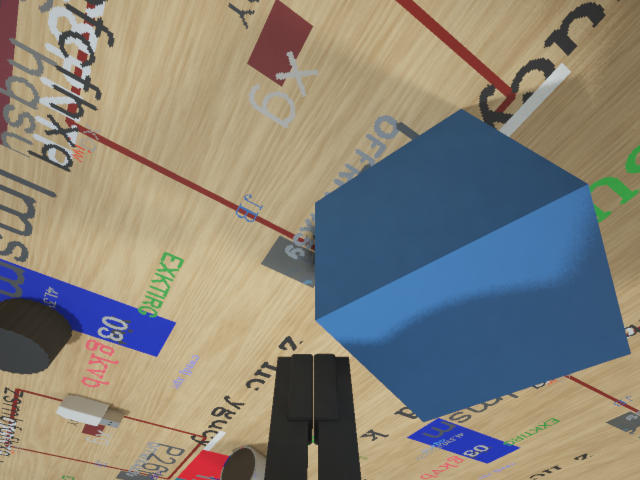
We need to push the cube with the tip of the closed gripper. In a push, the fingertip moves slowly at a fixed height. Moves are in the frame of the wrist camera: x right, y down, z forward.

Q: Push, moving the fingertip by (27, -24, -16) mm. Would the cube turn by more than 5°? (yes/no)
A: yes

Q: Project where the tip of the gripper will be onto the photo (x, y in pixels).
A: (405, 306)

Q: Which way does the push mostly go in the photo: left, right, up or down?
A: right
